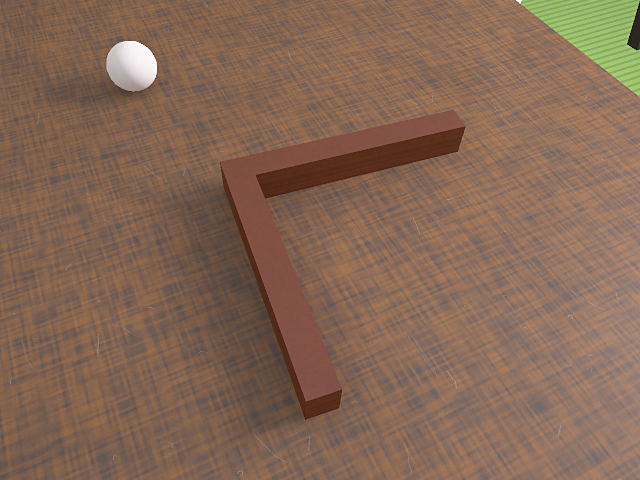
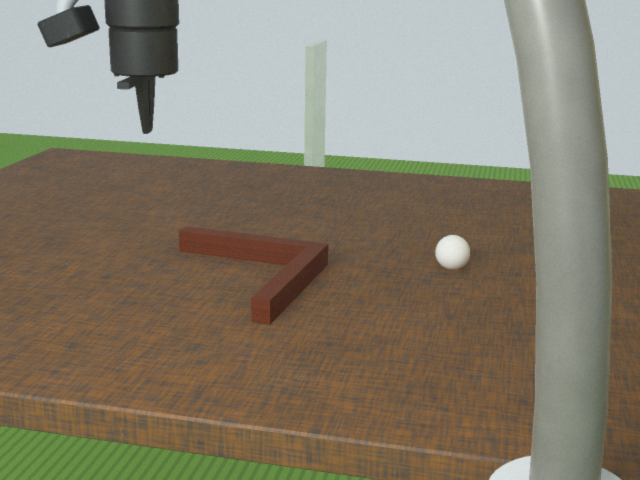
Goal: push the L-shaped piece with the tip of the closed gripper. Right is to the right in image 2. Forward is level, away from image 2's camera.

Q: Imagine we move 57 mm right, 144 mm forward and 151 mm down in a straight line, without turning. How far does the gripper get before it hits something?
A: About 197 mm
